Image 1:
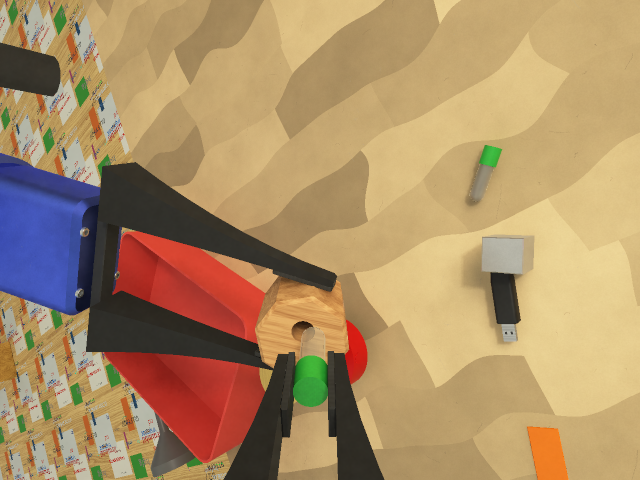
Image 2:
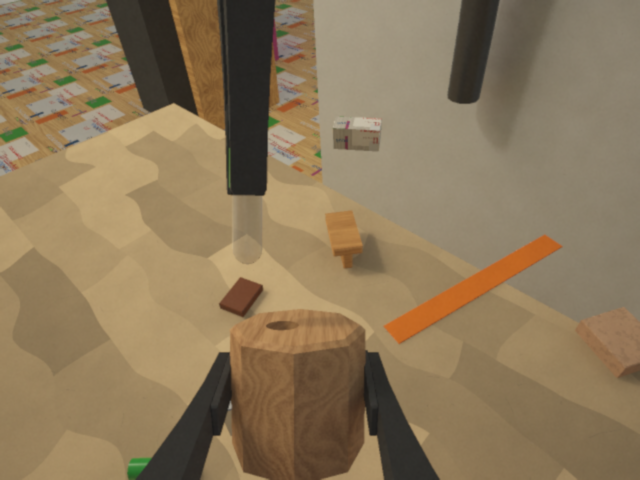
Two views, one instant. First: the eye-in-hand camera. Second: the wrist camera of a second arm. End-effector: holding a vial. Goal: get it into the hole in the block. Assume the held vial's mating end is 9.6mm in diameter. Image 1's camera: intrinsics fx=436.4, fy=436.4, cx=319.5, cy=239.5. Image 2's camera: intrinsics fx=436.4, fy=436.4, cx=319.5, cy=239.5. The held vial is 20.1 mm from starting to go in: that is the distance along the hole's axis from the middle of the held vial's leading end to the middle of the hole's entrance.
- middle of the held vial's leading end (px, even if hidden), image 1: (313, 333)
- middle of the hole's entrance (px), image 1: (303, 331)
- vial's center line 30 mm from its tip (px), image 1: (311, 378)
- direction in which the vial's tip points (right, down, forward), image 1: [0.01, -0.31, 0.95]
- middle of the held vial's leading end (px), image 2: (247, 263)
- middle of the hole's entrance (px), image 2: (282, 325)
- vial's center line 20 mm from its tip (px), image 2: (247, 203)
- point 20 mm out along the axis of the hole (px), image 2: (282, 265)
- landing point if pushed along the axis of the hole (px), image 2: (248, 323)
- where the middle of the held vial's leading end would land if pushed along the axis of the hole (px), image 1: (314, 310)
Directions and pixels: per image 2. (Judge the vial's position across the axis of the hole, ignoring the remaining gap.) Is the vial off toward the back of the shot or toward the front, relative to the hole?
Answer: Toward the back
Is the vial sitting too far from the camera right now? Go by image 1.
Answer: No
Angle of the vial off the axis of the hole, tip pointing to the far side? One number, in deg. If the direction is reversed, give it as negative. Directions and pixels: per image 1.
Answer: -1
